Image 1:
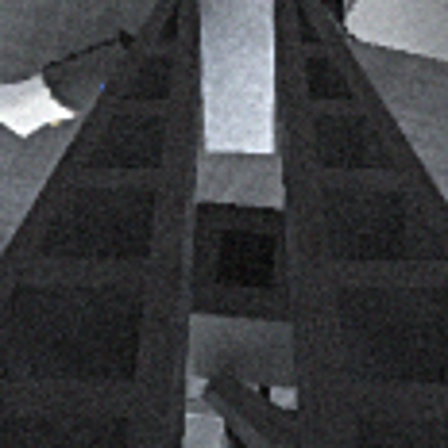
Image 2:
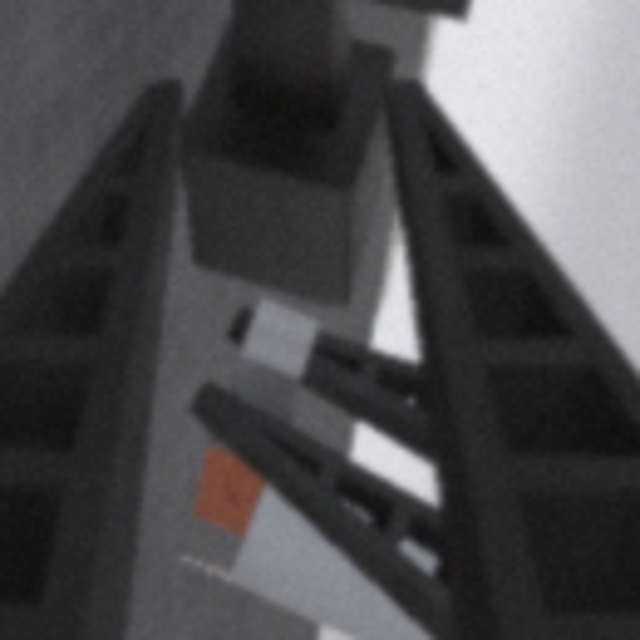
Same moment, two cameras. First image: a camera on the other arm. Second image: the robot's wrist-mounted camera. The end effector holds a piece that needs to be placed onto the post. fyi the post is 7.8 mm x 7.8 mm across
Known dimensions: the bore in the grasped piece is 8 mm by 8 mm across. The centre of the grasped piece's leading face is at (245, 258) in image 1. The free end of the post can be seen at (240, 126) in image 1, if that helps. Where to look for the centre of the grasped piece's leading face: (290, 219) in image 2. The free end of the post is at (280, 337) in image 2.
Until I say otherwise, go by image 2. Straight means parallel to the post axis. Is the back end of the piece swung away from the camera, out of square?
Yes

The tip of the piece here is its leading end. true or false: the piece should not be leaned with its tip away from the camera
false

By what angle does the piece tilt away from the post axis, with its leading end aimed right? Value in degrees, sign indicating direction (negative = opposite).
8

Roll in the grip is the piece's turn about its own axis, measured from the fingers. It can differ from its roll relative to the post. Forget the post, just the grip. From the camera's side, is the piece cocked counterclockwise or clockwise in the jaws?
clockwise

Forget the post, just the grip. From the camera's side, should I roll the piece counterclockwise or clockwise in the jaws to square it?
counterclockwise

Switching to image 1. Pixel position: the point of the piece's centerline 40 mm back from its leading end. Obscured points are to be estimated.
(246, 371)

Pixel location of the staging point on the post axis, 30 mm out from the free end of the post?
(243, 274)

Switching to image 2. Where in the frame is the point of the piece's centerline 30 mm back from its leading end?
(289, 43)

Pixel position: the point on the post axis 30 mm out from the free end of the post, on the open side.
(314, 230)

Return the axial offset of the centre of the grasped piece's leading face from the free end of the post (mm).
30.5 mm

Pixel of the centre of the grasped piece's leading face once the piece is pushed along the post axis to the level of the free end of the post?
(259, 330)

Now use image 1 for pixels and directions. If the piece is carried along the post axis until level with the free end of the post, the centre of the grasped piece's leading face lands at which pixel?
(242, 109)

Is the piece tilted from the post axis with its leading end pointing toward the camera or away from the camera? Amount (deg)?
toward, 8 degrees
